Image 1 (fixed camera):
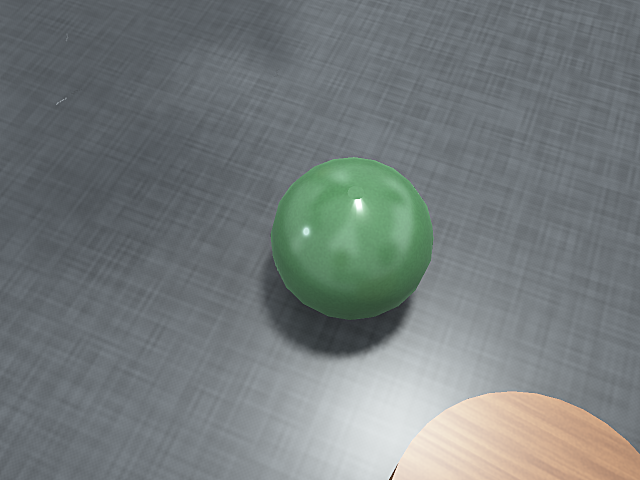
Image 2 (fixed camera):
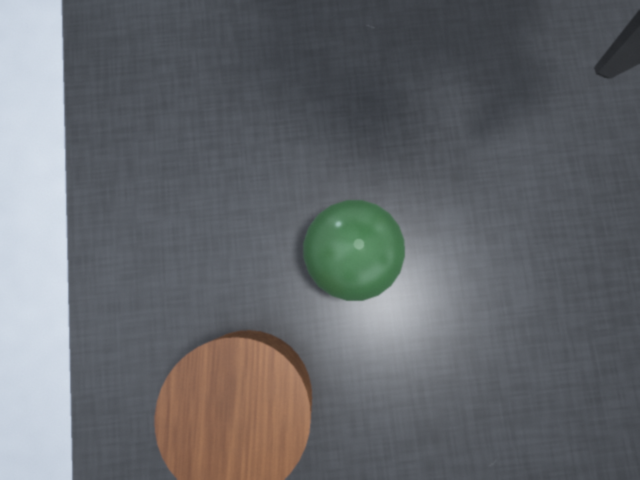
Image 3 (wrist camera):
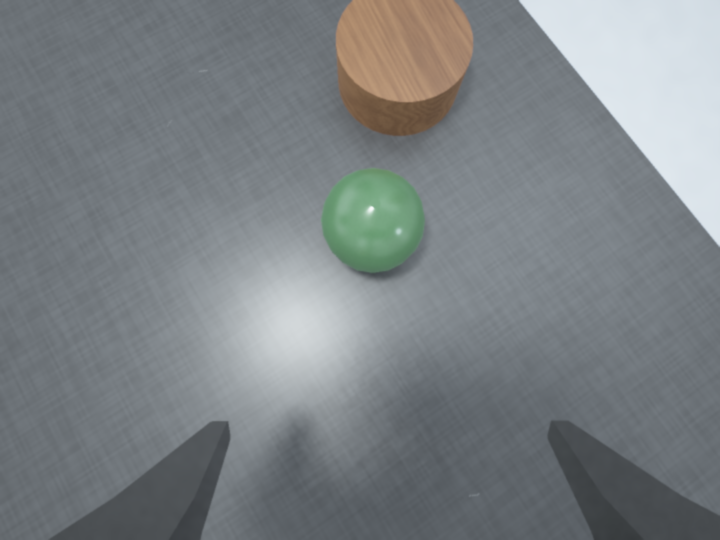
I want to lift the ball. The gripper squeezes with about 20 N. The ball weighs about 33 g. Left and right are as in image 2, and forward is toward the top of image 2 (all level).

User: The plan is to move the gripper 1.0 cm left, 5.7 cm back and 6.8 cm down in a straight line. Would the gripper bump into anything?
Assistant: No.
